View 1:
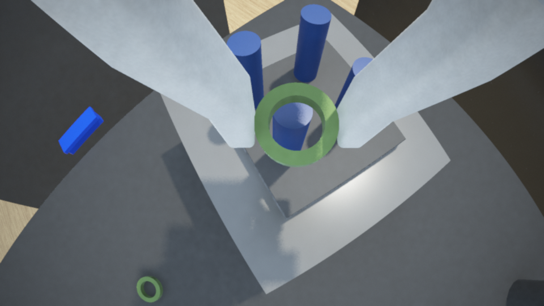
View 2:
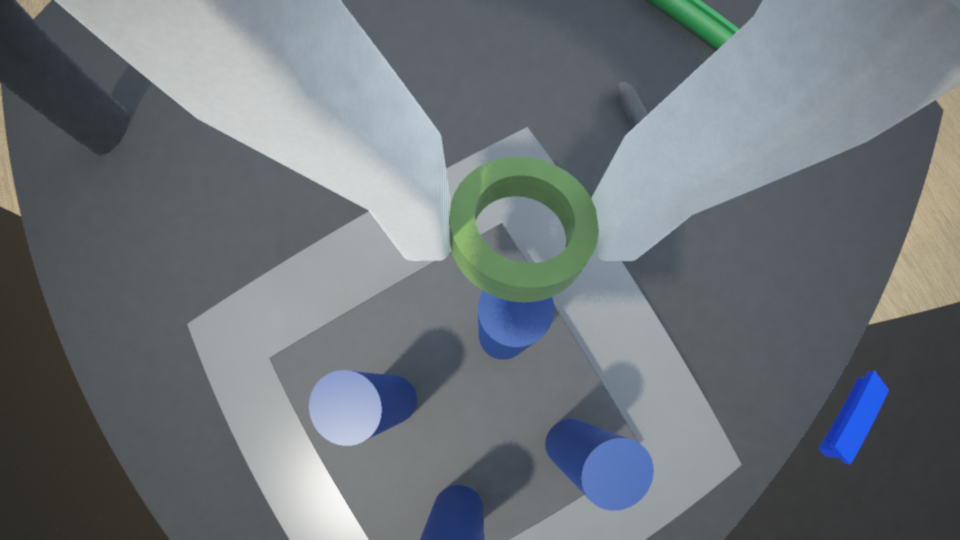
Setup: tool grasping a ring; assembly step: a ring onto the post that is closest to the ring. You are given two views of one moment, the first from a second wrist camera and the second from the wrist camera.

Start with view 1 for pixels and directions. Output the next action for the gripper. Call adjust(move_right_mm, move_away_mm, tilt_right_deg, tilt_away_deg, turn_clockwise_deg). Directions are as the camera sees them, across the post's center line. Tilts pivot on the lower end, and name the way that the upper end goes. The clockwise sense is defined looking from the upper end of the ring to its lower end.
adjust(-2.6, 13.1, 2, 11, 0)
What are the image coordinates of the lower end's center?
(296, 127)
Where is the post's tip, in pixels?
(292, 110)
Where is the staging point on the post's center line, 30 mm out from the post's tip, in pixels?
(299, 70)
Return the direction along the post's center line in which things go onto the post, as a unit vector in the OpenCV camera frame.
[0.00, 0.30, 0.95]
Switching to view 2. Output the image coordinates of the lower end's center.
(520, 236)
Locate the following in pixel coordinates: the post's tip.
(516, 308)
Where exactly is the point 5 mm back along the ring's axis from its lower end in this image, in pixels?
(523, 224)
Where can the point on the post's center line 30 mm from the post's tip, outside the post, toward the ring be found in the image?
(530, 279)
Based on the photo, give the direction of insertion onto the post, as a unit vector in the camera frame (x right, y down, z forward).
[0.00, 0.24, 0.97]
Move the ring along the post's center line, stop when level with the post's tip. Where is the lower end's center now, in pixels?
(515, 252)
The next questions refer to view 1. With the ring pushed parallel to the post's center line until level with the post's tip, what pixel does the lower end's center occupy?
(293, 139)
